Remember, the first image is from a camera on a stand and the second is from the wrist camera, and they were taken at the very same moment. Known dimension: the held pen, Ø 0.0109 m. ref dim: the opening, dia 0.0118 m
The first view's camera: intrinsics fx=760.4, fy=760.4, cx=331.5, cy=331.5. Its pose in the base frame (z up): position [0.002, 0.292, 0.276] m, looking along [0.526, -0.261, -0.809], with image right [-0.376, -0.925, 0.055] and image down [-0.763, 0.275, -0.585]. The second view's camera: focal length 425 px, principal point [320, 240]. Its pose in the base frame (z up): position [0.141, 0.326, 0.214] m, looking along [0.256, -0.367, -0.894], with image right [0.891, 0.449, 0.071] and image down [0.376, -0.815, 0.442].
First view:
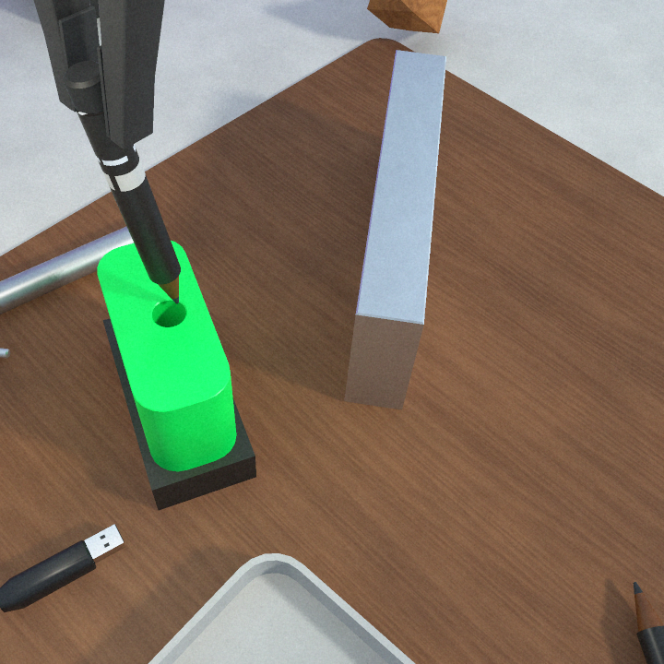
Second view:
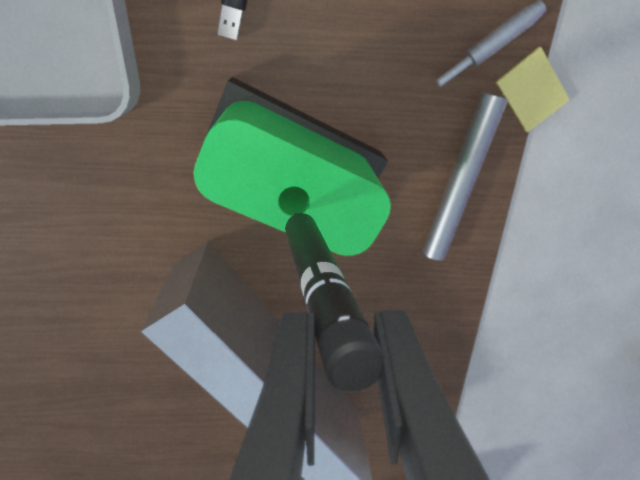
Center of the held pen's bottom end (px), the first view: [177, 302]
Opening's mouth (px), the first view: [169, 312]
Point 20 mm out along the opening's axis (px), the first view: [161, 275]
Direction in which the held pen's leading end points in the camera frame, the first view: [0.08, 0.58, 0.81]
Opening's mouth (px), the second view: [294, 201]
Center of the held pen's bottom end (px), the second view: [295, 213]
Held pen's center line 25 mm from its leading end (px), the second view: [304, 236]
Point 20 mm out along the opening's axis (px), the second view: [295, 223]
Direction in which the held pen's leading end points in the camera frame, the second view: [-0.17, -0.35, 0.92]
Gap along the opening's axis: 1.6 mm
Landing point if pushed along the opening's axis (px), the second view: [295, 212]
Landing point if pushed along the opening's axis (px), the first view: [177, 305]
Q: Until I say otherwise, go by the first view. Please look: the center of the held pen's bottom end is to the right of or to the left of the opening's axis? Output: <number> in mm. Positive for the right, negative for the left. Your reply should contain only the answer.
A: 3.5
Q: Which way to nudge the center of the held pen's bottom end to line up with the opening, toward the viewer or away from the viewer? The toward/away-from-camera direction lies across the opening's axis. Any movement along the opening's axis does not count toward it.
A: Toward
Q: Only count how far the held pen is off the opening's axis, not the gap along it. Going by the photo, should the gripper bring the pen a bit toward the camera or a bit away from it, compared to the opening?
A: A bit toward the camera, 2.6 mm.
